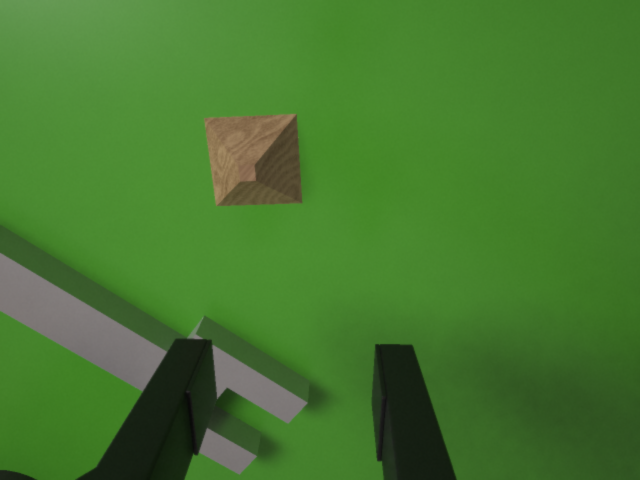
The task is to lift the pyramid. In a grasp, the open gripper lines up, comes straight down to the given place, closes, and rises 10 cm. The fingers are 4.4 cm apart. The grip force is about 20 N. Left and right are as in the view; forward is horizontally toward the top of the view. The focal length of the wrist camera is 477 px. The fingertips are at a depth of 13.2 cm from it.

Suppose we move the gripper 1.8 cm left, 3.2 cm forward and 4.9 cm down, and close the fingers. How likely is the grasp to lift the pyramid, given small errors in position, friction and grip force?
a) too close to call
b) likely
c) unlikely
c
